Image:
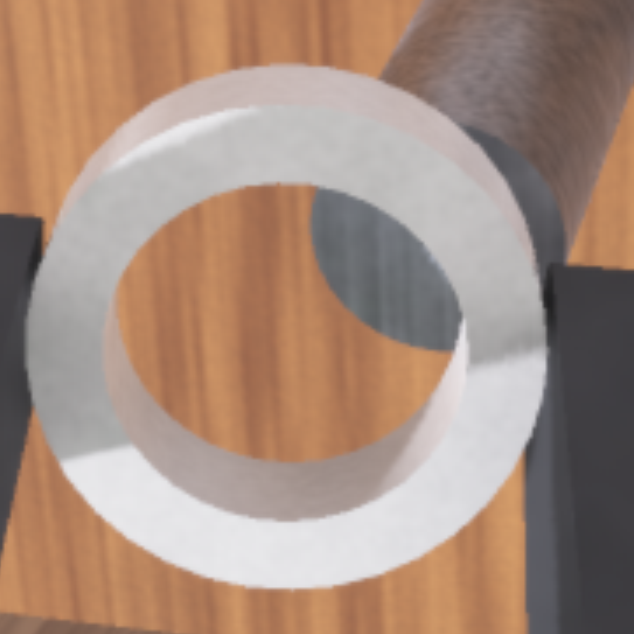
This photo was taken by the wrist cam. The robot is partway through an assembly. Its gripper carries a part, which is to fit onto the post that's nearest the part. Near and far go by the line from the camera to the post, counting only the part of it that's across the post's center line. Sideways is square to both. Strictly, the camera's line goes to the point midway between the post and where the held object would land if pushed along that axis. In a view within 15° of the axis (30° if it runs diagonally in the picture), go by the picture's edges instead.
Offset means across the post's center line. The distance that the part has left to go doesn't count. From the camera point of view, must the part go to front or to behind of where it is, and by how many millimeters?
To front, 4 mm
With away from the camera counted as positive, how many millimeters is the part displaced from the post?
4 mm
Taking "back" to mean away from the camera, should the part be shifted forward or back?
forward
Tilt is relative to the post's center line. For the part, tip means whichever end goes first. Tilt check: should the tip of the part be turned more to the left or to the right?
right
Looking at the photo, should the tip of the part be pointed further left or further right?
It should be pointed further right.
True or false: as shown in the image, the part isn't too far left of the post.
False
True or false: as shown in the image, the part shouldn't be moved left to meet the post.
True
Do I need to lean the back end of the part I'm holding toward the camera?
No.
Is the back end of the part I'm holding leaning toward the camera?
Yes.
